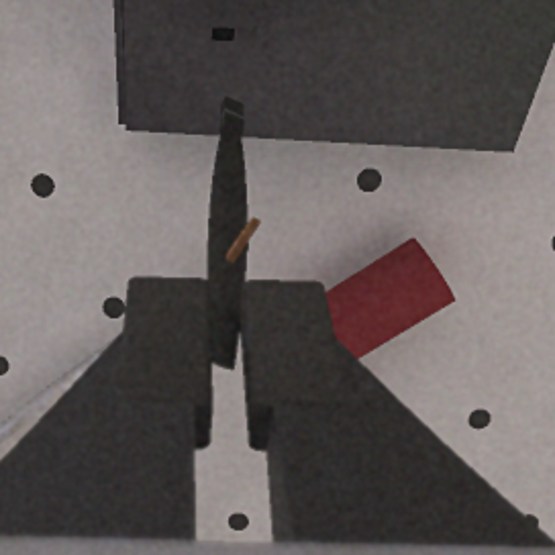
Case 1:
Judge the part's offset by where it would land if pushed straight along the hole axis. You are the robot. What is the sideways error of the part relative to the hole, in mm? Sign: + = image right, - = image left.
+2.6 mm

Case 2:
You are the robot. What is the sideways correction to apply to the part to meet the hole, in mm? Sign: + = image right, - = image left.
-2.6 mm

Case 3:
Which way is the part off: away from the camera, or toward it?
away

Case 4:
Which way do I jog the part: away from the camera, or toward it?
toward

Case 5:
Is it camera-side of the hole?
No.

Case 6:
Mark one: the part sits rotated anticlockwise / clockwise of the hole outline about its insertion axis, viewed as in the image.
clockwise

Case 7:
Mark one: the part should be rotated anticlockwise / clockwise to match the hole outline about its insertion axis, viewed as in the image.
anticlockwise

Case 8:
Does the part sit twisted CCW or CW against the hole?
It sits twisted 23° CW.

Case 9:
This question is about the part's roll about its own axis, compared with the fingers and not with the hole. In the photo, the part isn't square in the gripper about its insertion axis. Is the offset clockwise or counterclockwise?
Clockwise
